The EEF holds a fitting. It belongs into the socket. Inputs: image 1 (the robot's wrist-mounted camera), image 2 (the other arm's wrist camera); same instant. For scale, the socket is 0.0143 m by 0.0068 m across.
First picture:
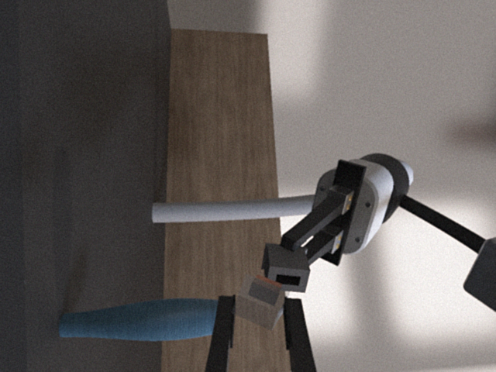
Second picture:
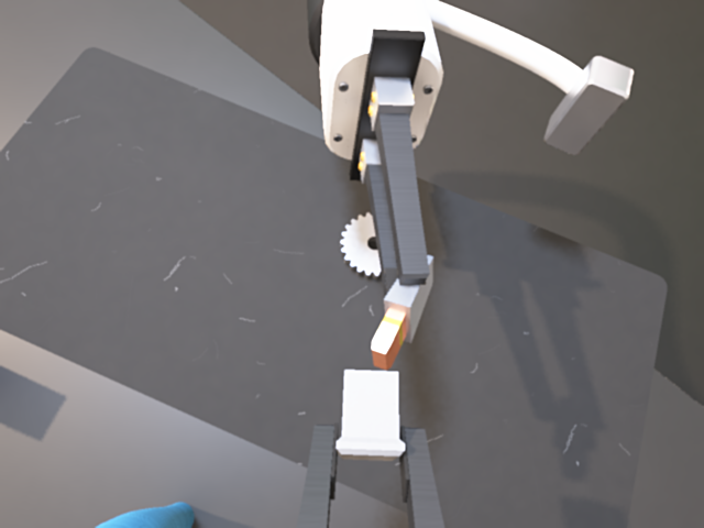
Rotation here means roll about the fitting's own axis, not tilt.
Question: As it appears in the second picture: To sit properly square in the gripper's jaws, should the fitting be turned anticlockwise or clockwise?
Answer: Clockwise

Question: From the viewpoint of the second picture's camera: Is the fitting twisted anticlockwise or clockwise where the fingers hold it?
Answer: Anticlockwise

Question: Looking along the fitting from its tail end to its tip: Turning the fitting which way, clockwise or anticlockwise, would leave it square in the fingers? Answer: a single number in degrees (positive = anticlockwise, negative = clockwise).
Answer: 18
